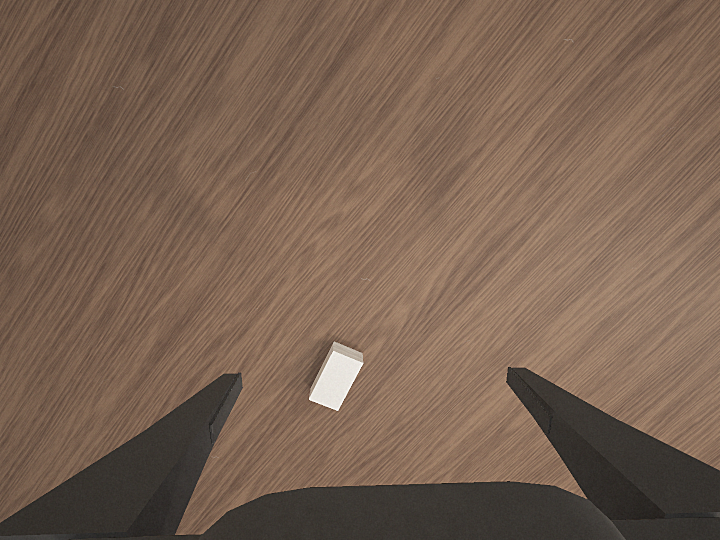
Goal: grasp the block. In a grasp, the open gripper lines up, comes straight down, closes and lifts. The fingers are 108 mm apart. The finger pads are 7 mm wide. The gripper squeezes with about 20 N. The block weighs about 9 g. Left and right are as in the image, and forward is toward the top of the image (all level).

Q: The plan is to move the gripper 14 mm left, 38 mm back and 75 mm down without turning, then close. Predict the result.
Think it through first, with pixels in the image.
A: Open fingertips: (261, 365) and (427, 361)
Their height above the table: 6 mm
Way in: clear.
The fingers overlap it by 7 mm from their tips.
Width at the pads: 26 mm
Once gripped, the pads press on it about 10° from head-on.
Weight: about 9 g
Center of mass: (336, 376), 10 mm horizontally from the middle of where it's gripped
The pads can hold that.
Answer: It's held firmly, and lifts cleanly.

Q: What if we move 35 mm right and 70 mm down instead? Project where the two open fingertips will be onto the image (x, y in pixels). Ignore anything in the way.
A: (335, 312) and (511, 309)
